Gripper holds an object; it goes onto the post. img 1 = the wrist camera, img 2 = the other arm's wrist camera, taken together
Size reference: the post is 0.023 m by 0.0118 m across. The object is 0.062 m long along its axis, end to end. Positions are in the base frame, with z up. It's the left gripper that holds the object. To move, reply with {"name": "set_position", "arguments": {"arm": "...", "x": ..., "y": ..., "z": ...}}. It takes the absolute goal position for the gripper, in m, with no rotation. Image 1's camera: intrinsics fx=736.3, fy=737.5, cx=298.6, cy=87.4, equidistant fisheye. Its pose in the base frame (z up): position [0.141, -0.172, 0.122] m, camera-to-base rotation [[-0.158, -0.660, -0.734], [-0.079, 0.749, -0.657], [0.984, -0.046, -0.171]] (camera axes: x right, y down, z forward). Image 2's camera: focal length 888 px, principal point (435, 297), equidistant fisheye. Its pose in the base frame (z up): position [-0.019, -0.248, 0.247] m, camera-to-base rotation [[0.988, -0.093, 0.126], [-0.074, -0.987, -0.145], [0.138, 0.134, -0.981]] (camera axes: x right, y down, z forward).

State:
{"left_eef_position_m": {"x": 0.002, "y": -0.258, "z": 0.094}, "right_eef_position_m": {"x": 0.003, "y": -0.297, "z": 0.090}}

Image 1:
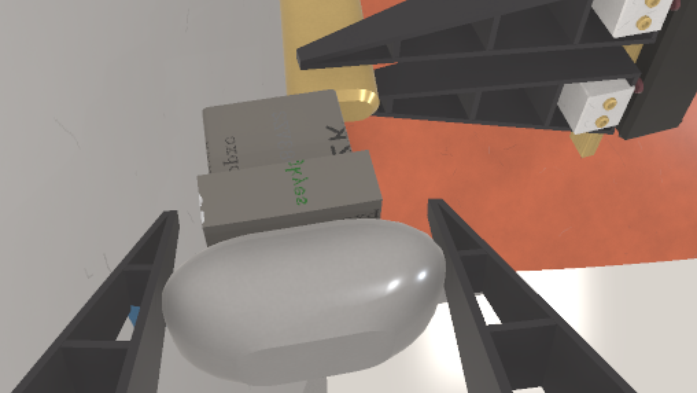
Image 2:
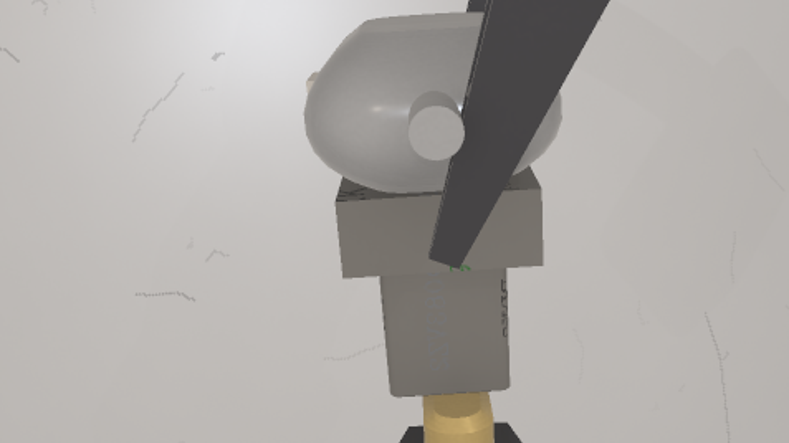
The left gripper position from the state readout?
{"x": 0.002, "y": -0.258, "z": 0.094}
